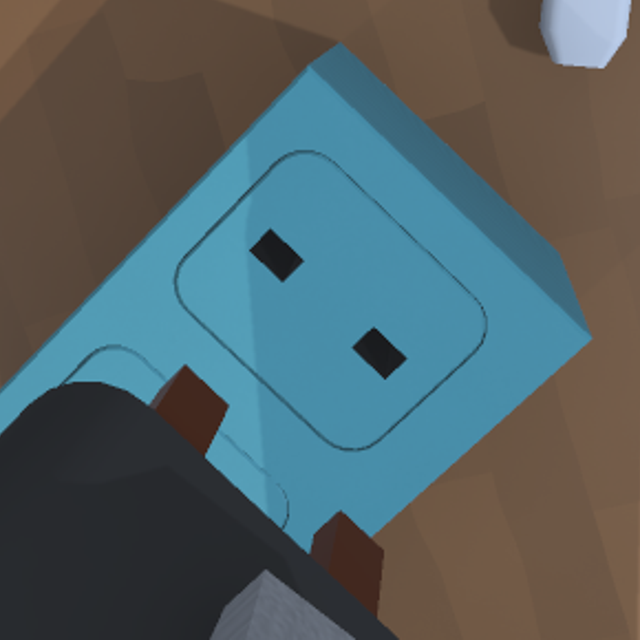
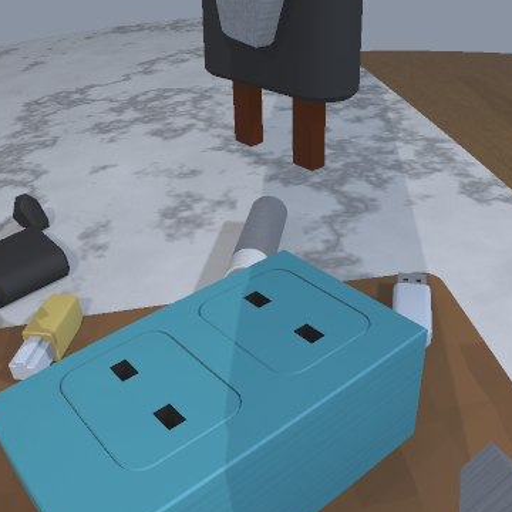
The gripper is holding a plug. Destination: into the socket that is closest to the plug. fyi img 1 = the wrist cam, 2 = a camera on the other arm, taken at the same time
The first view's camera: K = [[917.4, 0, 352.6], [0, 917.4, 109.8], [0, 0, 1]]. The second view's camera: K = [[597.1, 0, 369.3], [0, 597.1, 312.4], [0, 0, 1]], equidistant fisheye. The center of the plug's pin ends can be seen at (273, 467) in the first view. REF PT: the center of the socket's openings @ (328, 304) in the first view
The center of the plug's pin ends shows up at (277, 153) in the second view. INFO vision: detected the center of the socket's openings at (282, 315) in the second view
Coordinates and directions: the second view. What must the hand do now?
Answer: It's lined up and straight, so guide it straight in.
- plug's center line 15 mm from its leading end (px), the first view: (241, 560)
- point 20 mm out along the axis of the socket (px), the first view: (309, 359)
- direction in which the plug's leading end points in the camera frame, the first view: [0.10, -0.16, 0.98]
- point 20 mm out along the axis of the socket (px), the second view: (279, 253)
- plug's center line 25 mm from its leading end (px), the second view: (275, 50)
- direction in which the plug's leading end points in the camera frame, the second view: [-0.04, 0.80, 0.59]
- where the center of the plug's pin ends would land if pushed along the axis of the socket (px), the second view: (283, 314)
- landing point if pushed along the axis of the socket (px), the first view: (330, 302)
